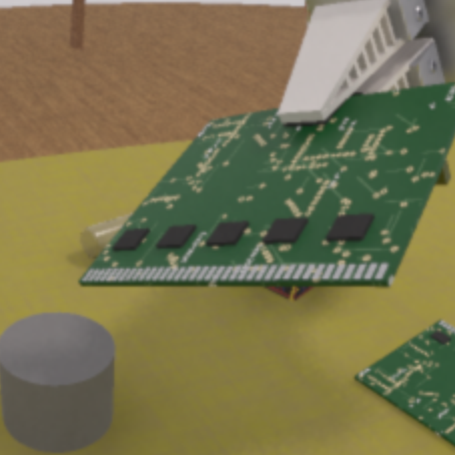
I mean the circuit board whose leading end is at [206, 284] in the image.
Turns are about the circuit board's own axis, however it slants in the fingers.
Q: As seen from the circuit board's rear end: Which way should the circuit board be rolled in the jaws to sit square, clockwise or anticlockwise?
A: Anticlockwise
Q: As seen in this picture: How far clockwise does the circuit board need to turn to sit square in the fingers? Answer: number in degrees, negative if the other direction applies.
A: 4
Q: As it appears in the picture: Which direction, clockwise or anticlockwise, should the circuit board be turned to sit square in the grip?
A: Clockwise
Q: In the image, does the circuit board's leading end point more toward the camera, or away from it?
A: Toward
